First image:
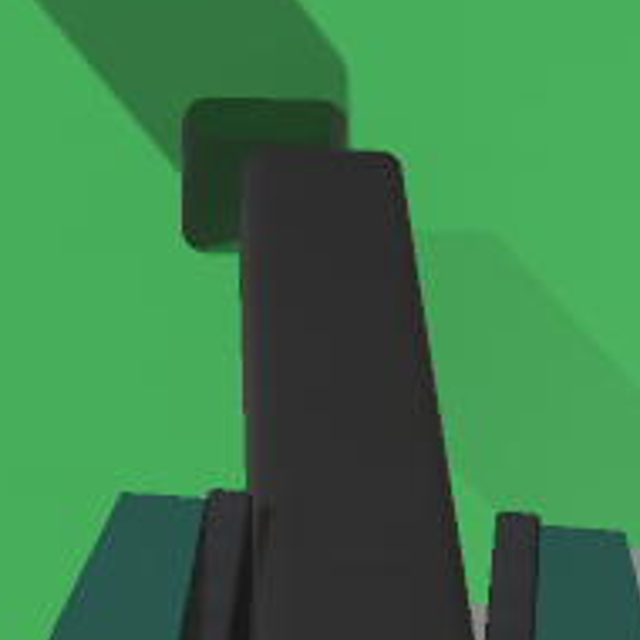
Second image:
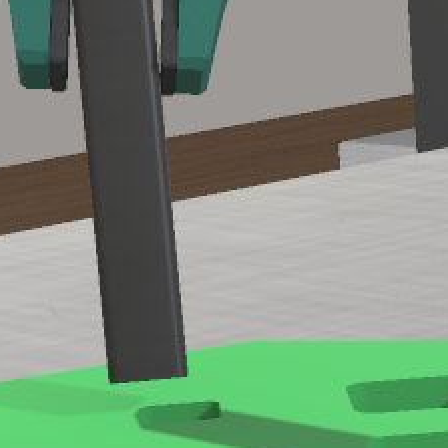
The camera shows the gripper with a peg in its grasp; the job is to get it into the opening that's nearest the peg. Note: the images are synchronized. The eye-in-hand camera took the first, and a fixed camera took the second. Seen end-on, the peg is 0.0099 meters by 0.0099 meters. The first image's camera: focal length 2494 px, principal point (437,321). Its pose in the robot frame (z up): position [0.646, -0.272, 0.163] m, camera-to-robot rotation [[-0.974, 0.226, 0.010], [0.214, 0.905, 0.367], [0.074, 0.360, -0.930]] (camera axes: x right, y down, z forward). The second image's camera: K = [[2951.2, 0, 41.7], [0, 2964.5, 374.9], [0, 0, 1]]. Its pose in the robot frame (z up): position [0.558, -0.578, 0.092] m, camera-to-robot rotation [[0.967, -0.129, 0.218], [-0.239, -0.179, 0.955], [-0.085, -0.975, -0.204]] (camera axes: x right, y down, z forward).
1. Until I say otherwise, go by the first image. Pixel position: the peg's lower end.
(320,219)

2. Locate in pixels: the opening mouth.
(264,177)

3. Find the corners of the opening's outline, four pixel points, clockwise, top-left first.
(182,96), (349,100), (343,257), (180,253)

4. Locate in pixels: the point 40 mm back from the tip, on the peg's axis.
(354,601)

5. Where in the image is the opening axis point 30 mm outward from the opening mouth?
(269,349)

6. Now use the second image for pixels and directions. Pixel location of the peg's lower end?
(149,379)

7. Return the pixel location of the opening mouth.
(179,412)

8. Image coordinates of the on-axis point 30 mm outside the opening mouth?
(161,178)

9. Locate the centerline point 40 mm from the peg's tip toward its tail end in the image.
(118,65)

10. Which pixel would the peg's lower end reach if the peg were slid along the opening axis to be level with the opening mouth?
(151,412)

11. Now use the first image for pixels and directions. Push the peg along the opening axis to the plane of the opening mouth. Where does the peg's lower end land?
(318,197)

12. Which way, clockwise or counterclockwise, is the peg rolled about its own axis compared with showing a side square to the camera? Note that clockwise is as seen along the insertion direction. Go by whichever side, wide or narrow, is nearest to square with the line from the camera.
Clockwise

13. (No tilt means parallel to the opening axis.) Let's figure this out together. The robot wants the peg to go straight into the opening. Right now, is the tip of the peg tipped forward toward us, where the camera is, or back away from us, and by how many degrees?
Forward toward us, 10 degrees.

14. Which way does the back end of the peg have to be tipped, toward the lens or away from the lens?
Toward the lens

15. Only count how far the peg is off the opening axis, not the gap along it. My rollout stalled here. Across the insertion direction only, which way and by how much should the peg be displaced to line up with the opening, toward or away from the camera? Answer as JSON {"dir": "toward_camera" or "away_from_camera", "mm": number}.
{"dir": "toward_camera", "mm": 1.6}

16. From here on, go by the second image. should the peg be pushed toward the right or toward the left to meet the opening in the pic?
toward the right

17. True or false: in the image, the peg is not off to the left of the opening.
False
